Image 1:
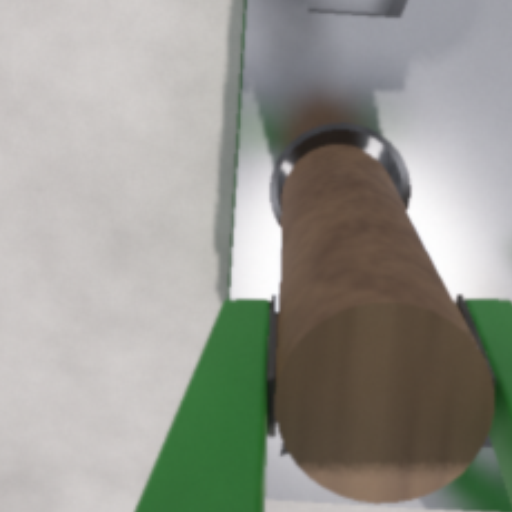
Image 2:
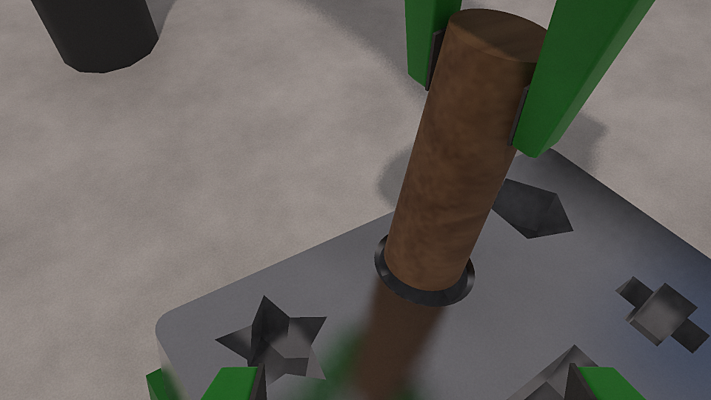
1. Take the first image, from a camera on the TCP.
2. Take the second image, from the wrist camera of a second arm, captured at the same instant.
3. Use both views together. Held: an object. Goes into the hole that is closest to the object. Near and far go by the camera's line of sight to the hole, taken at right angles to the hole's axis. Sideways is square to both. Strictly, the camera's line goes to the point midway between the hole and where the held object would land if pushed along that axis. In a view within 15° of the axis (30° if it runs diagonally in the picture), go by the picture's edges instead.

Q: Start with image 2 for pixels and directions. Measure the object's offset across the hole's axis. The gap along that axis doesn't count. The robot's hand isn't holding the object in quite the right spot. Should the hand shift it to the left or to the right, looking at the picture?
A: It should shift it to the right.

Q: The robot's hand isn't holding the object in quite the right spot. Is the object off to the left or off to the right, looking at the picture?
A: It's off to the left.

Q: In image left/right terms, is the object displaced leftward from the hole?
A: Yes
